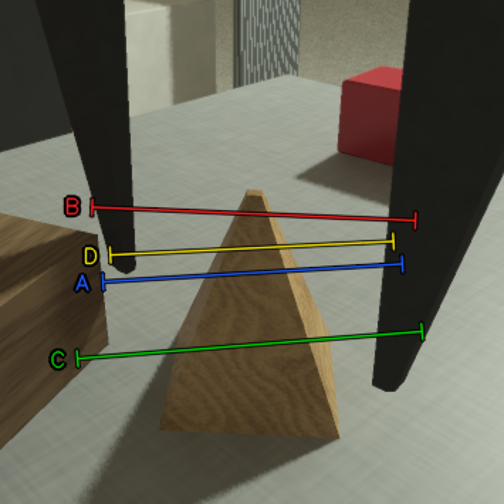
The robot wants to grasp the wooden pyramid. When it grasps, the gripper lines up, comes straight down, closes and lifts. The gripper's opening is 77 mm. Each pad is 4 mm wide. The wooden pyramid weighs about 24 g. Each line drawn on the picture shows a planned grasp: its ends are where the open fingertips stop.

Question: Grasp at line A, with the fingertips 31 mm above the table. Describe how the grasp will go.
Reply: It's held firmly, and lifts cleanly.
